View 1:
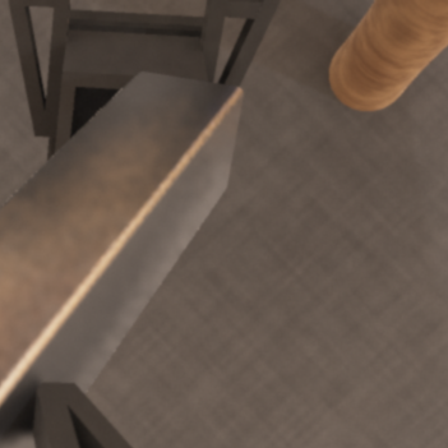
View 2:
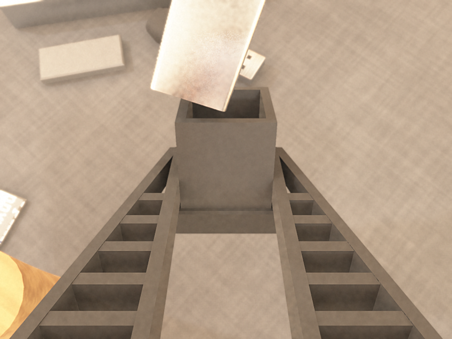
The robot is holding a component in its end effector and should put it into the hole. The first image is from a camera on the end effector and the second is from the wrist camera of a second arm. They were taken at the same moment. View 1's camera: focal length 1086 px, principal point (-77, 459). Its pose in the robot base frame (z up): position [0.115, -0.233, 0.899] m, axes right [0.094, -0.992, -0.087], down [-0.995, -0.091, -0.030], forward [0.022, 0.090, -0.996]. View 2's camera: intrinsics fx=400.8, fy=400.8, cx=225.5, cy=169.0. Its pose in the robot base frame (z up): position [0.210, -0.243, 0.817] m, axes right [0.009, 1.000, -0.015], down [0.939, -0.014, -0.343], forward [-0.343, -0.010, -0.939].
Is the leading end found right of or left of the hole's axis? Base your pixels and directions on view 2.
Left
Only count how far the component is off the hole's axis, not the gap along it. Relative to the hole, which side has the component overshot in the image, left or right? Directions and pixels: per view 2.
Left
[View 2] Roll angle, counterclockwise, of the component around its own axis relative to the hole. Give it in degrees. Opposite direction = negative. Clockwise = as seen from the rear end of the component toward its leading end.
1
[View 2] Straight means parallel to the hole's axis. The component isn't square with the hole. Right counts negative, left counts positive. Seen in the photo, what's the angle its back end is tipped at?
-19°
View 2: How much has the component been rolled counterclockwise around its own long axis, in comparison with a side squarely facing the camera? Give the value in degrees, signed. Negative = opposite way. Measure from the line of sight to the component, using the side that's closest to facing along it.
2
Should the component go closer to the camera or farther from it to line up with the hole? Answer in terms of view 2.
Farther
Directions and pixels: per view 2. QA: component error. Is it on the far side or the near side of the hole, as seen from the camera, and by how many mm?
Near side, 3.9 mm
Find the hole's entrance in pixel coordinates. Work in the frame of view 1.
(125, 145)
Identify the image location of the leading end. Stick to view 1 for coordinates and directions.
(181, 132)
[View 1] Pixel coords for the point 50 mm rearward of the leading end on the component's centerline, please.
(44, 296)
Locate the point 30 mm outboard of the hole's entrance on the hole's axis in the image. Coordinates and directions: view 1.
(126, 234)
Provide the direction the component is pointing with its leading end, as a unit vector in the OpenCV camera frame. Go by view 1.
[0.46, -0.56, 0.69]
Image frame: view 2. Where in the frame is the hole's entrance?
(226, 102)
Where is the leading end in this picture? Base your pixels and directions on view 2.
(190, 87)
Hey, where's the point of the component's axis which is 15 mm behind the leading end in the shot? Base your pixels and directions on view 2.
(213, 13)
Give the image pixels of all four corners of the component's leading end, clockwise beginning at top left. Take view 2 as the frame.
(159, 65), (225, 87), (226, 112), (148, 88)
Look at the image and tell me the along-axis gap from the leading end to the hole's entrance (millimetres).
5.0 mm
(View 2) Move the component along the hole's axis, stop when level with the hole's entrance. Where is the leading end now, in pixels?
(191, 110)
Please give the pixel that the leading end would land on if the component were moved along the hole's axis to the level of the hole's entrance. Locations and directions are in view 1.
(179, 120)
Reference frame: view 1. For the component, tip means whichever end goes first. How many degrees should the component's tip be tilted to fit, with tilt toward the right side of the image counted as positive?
-19°
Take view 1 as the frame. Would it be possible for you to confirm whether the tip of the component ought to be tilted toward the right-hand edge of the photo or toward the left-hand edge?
It ought to be tilted toward the left-hand edge.
